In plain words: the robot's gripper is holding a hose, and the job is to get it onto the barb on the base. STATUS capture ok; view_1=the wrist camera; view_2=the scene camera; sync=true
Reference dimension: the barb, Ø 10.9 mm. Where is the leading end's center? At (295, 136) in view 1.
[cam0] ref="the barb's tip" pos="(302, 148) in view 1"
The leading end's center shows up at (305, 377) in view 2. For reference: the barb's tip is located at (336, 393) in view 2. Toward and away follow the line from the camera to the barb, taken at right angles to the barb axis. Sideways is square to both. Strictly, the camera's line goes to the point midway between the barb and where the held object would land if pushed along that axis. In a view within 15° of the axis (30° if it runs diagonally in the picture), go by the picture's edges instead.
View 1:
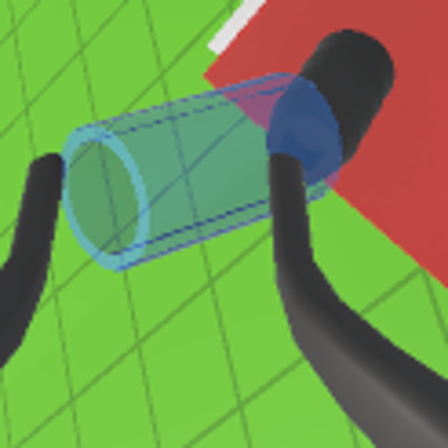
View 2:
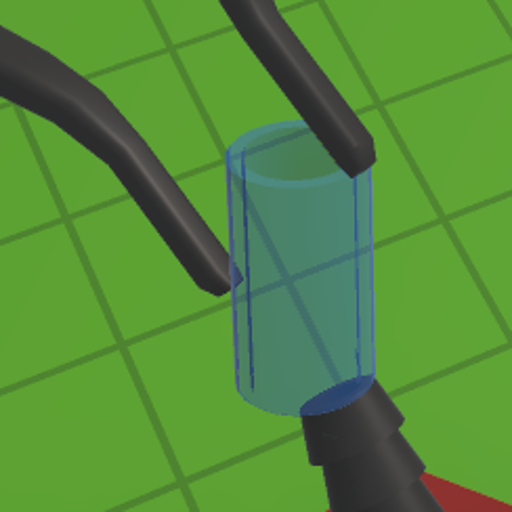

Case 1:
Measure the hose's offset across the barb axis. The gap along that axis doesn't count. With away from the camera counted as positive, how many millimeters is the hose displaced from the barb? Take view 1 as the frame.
-3 mm
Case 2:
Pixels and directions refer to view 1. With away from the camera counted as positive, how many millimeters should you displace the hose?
3 mm
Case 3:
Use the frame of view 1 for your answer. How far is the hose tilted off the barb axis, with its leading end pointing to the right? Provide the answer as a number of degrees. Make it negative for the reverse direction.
+27
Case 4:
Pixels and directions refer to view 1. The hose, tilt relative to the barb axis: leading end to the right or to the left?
Right
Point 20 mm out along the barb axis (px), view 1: (246, 235)
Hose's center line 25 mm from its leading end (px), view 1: (116, 193)
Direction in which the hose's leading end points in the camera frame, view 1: [0.75, -0.11, 0.65]
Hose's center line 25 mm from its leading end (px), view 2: (299, 168)
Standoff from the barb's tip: 3 mm
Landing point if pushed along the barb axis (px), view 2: (318, 407)
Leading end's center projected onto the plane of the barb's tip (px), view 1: (304, 122)
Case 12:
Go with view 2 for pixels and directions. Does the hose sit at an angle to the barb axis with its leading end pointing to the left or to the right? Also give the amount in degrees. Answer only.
Left, 18°
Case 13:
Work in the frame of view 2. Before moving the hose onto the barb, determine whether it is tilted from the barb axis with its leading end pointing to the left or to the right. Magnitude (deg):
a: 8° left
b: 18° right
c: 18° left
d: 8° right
c
